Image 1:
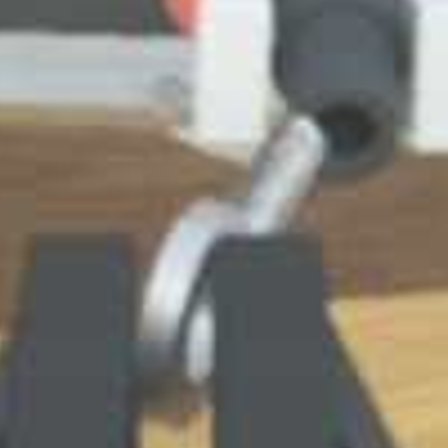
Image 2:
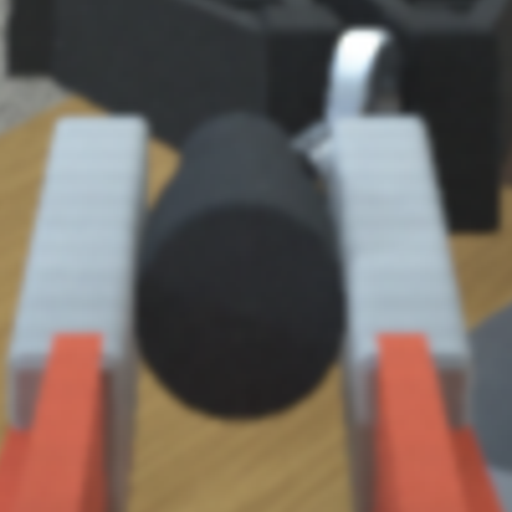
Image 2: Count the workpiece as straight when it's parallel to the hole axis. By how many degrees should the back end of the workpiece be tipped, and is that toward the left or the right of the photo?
20°, toward the left.
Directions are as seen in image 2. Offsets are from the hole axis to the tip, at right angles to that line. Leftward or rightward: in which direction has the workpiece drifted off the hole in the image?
Rightward
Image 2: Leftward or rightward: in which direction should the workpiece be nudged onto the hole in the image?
Leftward
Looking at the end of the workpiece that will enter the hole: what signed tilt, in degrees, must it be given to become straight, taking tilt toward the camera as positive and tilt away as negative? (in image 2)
-9°
